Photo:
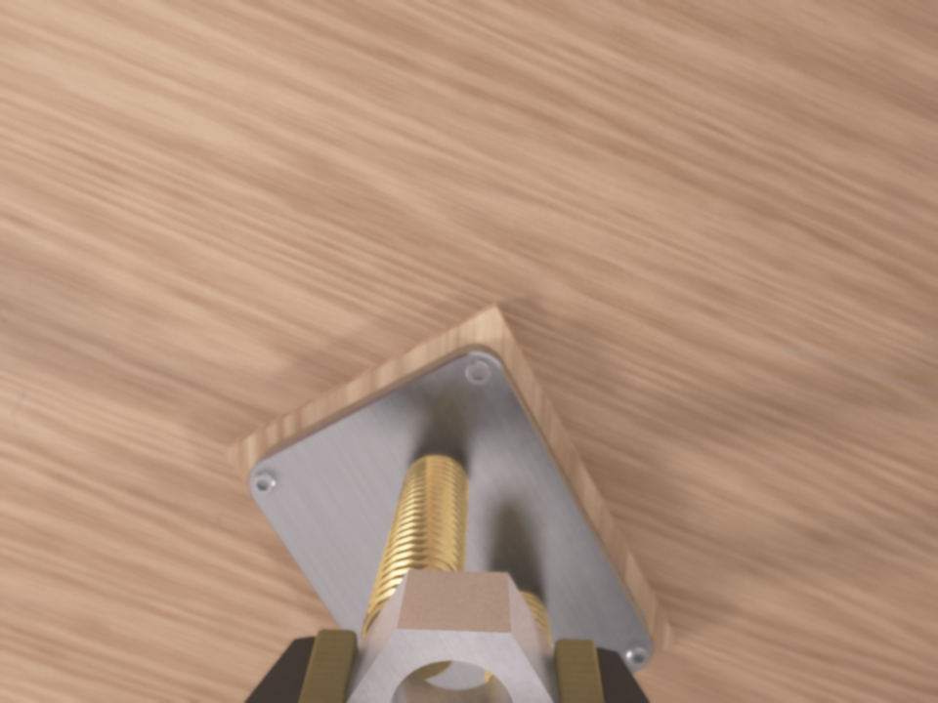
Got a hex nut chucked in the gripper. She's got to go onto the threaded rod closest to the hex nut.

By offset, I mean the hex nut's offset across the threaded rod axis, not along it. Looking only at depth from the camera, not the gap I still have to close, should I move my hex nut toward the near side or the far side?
Toward the far side.
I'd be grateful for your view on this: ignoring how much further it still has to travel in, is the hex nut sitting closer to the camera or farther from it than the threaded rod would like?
closer
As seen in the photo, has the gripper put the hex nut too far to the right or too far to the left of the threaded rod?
It has put it too far to the right.
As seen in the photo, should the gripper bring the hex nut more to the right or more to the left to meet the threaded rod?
It should bring it more to the left.
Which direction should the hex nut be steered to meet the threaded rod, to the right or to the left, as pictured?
It should be steered to the left.
